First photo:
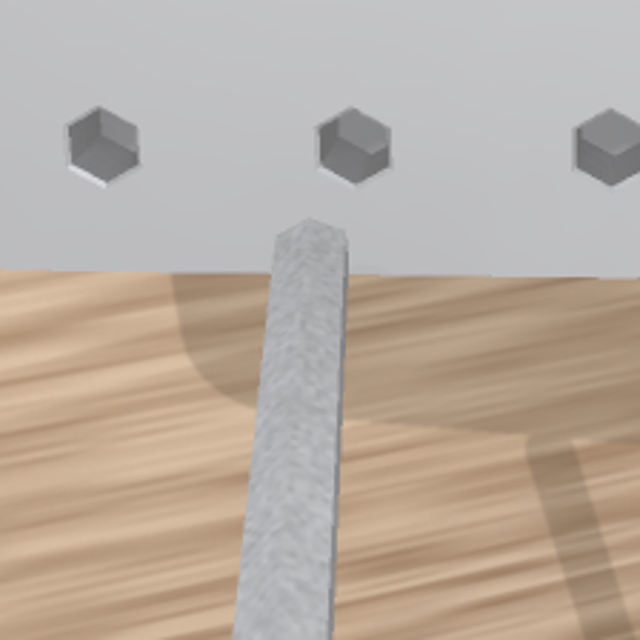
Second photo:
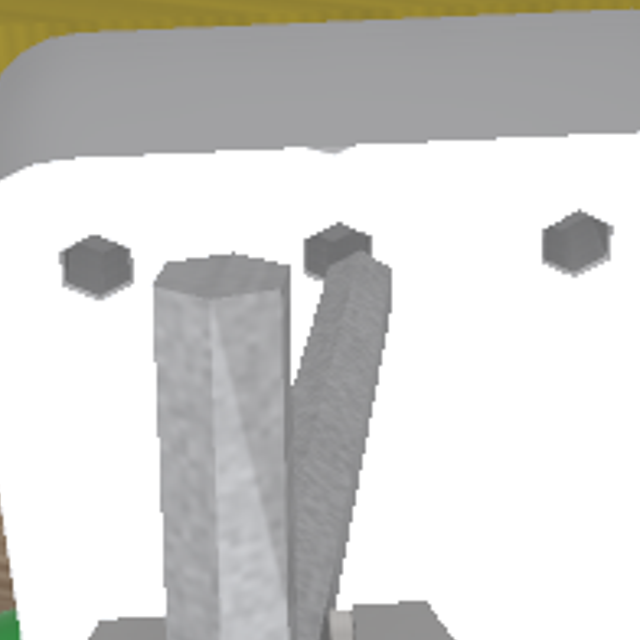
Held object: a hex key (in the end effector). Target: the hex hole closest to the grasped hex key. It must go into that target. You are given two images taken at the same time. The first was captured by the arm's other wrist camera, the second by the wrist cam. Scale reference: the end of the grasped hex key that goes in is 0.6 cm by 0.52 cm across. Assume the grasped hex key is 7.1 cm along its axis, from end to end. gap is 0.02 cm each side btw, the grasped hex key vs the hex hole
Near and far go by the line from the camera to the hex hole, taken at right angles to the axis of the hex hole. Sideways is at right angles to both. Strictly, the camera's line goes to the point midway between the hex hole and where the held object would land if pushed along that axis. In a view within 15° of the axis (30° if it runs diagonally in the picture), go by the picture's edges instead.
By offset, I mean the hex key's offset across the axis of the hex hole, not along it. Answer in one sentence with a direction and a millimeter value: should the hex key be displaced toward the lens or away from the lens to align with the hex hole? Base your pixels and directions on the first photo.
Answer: It should be displaced 4.0 mm toward the lens.
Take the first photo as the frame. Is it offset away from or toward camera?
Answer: Away
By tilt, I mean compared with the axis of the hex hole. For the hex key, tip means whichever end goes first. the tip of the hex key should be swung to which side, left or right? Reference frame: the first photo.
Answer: right
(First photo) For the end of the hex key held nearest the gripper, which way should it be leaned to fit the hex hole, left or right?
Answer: left
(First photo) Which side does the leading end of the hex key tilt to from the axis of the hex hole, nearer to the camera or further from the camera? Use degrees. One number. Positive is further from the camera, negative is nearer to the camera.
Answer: -9
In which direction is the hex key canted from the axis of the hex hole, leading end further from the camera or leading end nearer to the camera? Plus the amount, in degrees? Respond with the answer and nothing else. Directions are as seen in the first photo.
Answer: nearer, 9°
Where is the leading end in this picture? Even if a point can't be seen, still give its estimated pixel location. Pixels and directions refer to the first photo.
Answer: (312, 246)
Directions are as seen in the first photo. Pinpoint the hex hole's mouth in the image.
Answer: (353, 149)
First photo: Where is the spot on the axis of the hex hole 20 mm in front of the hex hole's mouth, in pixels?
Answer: (293, 254)
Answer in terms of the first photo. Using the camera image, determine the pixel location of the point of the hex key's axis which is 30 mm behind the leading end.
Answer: (287, 582)
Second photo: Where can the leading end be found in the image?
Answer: (361, 283)
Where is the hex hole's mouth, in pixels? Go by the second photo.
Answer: (338, 256)
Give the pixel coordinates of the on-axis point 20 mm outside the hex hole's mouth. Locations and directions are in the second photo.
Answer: (356, 399)
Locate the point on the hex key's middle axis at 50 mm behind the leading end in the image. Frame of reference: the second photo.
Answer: (287, 584)
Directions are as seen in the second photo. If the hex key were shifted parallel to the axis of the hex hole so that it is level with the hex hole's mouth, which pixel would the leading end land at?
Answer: (351, 217)
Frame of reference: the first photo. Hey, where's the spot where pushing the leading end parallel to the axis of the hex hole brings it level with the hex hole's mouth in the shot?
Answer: (340, 194)
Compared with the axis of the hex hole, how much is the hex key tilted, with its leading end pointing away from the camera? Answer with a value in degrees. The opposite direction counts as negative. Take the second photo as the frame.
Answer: 17
